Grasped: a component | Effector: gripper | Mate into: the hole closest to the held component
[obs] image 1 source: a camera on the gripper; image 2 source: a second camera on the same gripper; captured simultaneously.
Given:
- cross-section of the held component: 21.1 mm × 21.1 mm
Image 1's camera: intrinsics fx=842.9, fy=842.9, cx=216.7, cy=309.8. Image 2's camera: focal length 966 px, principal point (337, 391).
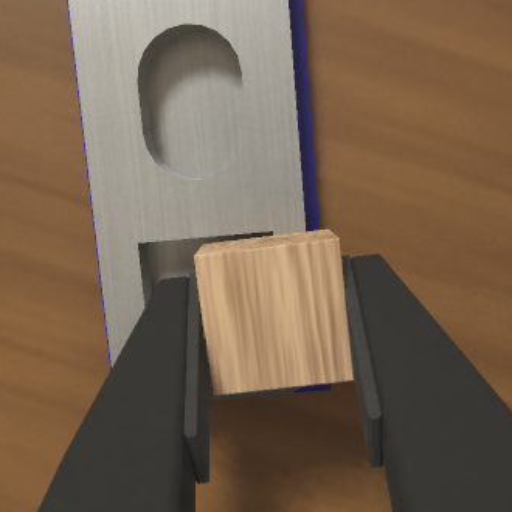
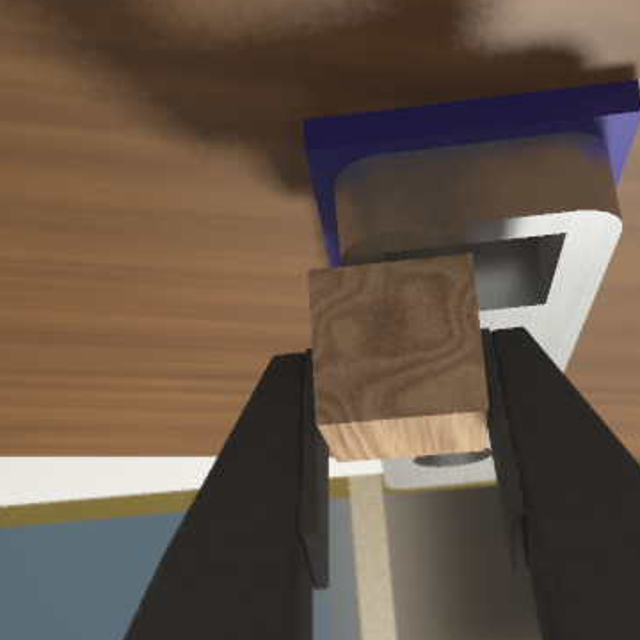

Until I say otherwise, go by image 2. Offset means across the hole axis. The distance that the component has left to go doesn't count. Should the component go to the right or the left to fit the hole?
It should go to the right.

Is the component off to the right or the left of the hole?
It's off to the left.

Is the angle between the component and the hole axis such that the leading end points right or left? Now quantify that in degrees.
1.4° right

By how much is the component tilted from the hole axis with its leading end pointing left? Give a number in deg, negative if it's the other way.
-1.4

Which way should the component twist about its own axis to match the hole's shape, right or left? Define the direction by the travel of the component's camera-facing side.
right
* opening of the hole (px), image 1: (211, 304)
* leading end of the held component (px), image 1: (272, 298)
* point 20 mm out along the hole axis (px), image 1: (200, 326)
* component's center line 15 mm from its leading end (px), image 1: (273, 312)
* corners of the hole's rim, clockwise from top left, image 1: (137, 243), (272, 231), (283, 364), (152, 374)
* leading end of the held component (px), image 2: (394, 293)
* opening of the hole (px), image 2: (470, 280)
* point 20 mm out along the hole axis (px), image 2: (489, 420)
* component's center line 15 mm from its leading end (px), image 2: (402, 396)
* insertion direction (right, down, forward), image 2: [-0.08, -0.95, 0.31]
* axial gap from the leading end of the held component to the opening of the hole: 0.5 mm
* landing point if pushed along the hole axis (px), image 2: (394, 289)
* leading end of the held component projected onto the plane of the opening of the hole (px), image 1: (272, 297)

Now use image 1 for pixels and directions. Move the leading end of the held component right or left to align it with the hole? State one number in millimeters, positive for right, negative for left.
-10.5

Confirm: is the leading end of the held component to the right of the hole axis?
yes

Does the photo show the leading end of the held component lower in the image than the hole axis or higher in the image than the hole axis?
higher

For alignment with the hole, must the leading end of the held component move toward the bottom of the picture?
yes
